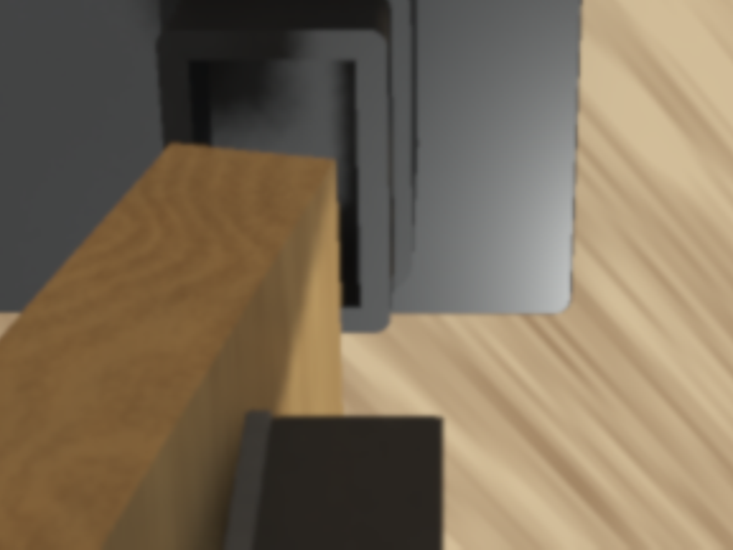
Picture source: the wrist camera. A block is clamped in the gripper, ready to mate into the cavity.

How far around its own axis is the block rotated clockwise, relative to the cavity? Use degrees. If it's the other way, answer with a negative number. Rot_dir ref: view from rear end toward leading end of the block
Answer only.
-0.1
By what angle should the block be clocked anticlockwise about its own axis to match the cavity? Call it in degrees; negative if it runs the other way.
-0.1
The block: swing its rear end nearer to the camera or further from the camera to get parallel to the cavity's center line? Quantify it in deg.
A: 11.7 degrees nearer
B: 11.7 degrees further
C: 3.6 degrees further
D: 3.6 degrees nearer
D
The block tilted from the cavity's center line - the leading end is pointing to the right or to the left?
right
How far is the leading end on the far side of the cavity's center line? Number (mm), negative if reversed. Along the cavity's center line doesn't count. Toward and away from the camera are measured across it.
2
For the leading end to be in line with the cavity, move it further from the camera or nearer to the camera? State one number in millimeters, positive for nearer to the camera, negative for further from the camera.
2
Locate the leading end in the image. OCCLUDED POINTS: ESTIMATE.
(262, 278)
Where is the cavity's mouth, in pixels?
(277, 187)
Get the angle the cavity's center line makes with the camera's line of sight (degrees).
29.5 degrees
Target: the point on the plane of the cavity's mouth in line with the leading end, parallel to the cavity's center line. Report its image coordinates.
(279, 208)
